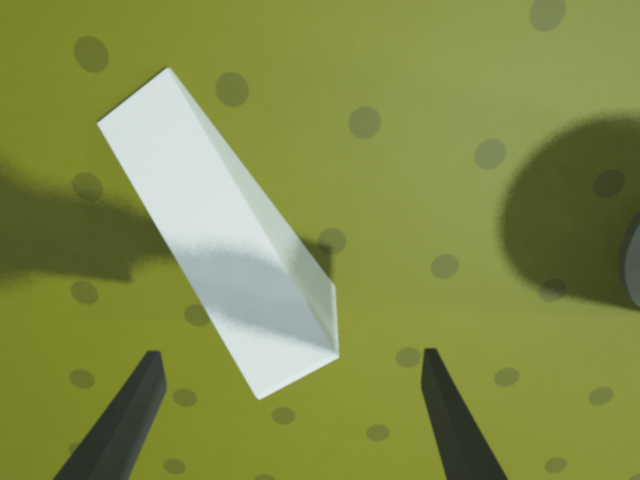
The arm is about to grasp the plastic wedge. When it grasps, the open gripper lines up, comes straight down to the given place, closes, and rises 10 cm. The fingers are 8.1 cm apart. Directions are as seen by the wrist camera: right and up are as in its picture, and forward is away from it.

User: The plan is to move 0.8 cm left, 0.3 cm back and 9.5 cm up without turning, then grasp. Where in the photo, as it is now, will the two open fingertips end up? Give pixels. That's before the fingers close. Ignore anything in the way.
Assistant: [135, 61] and [400, 57]

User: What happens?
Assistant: The fingers miss it, and close on air.

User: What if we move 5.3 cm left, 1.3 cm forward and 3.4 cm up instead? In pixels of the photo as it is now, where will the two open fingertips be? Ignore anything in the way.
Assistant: [21, 257] and [257, 255]

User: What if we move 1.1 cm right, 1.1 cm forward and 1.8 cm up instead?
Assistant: [207, 304] and [447, 301]
